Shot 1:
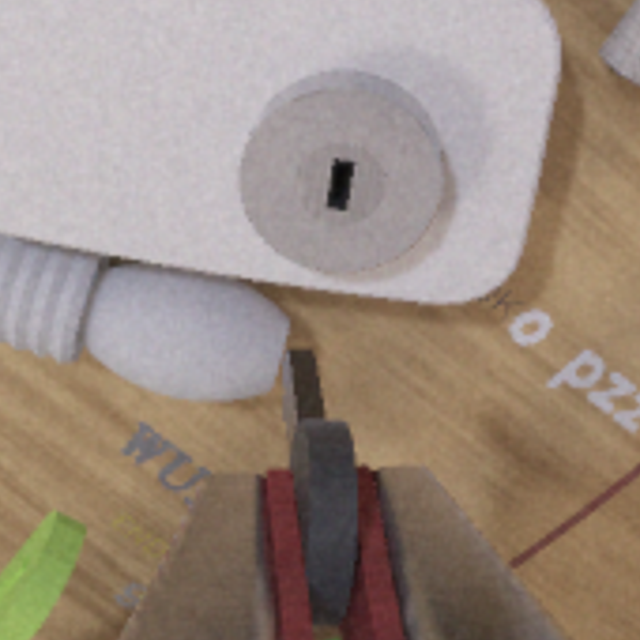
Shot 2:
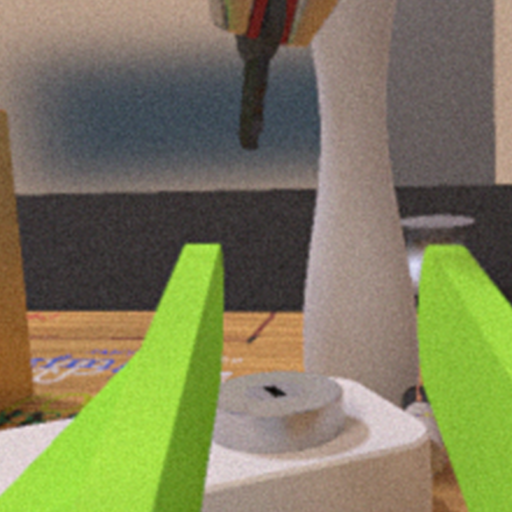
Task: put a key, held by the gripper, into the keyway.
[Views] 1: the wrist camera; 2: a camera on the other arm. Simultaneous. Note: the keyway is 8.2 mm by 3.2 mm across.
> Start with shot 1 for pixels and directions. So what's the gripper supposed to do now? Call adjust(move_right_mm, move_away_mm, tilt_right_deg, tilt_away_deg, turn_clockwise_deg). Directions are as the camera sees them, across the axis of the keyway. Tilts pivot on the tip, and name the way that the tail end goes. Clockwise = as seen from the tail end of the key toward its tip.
adjust(1.9, 2.6, -9, 4, 3)
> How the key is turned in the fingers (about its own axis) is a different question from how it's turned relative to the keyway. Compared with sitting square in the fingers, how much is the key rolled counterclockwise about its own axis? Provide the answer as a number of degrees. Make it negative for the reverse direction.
-1
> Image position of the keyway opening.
(340, 184)
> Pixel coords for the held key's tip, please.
(295, 364)
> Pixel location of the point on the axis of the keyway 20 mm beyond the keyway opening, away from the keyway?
(331, 246)
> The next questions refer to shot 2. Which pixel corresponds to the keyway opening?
(274, 391)
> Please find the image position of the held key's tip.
(249, 149)
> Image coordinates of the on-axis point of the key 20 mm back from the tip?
(257, 54)
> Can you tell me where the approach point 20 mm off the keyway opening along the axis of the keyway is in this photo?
(270, 303)
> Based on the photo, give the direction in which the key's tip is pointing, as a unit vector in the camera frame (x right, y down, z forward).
[-0.08, 0.99, 0.06]
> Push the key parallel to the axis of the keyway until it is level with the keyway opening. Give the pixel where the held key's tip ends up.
(262, 389)
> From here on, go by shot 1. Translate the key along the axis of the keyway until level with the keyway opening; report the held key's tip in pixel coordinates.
(330, 167)
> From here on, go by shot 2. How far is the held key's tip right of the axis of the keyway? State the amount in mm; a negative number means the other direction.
-2.7
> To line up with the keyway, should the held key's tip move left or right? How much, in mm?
Right, 2.7 mm
